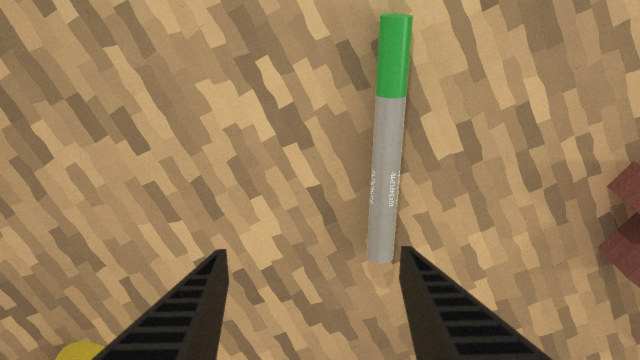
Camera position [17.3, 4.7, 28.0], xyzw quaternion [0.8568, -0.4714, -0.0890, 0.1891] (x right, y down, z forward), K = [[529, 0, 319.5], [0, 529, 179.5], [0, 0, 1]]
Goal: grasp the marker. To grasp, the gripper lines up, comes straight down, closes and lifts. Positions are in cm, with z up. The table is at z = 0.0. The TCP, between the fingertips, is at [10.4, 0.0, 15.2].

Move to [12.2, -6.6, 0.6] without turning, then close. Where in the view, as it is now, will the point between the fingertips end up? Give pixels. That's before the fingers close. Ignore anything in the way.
[428, 147]

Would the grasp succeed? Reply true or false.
false
